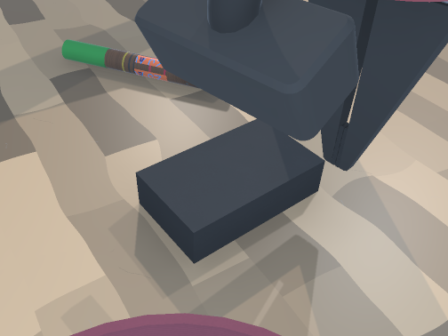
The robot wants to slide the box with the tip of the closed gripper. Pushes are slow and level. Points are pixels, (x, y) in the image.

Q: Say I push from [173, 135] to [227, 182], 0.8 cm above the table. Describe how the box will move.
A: It slides along with almost no turn.
